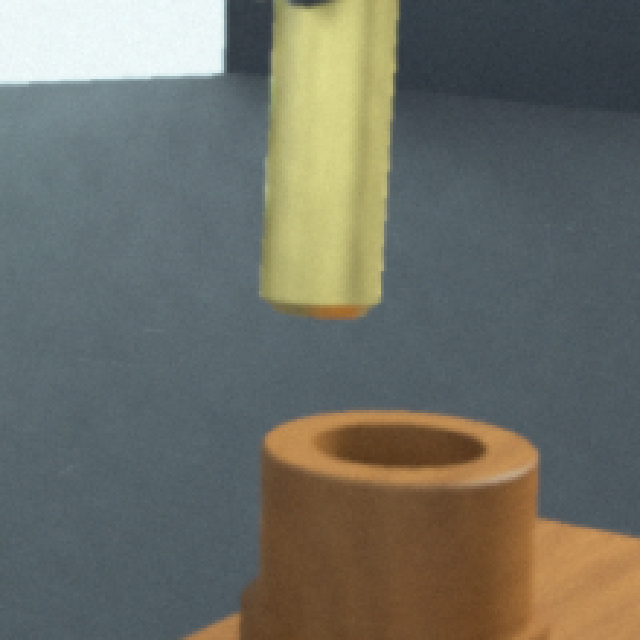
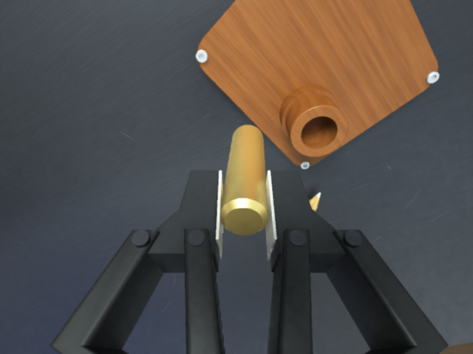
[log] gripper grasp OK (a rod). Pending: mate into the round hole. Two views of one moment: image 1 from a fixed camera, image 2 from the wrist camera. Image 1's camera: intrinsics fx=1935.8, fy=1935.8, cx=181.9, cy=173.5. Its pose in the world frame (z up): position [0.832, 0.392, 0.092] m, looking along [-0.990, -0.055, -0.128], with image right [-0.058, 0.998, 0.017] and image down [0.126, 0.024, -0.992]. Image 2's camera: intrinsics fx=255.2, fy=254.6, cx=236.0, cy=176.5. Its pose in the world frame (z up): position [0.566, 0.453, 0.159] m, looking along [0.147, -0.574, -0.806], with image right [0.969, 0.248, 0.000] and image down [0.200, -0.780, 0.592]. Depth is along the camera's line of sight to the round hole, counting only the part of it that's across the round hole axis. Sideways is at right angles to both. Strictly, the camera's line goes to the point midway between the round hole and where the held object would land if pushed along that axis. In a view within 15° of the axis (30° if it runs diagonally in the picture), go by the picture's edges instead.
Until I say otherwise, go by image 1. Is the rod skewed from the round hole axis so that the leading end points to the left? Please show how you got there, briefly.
Leading end at (318, 312)
30 mm back along its center line: (331, 79)
If it were straight, that would be at (324, 79)
The difference has a component of 6.8 px to the right
At about 7.88 px/mm, that's 6.8 / 7.88 = 0.9 mm
Its tail end leans asin(0.9 / 30) = 2° that way, so its leading end points to the left
=> Yes

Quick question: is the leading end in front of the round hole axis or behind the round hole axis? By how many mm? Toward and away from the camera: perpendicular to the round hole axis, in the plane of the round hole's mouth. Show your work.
Image 1: leading end at (318, 312), round hole at (399, 444)
Image 2: leading end at (247, 137), round hole at (319, 133)
Let g be the gap along the axis, d the offset away from image 1's camera, and s the offset to the right in image 1
s ≈ -9.9 mm
In image 1 it looks 16.4 mm out along the axis: 0.97 g + 0.26 d + 0.01 s = 16.4
In image 2 it looks -15.9 mm out along the axis: 0.52 g - 0.67 d - 0.52 s = -15.9
Solving: g = 7.1 mm, d = 36.9 mm
=> 36.9 mm behind

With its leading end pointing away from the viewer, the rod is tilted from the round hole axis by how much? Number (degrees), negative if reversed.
-4
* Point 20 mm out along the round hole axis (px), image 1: (404, 265)
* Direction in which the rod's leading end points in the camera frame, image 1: [-0.05, 1.00, 0.06]
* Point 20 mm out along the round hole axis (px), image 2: (330, 152)
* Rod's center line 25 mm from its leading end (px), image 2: (246, 162)
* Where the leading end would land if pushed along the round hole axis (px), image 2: (247, 131)
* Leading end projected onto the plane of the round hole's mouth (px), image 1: (317, 366)

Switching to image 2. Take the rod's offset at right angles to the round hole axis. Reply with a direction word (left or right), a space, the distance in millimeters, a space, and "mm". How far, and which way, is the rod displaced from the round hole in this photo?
left 35.0 mm

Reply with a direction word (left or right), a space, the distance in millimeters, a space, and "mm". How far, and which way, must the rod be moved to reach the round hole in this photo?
right 35.0 mm
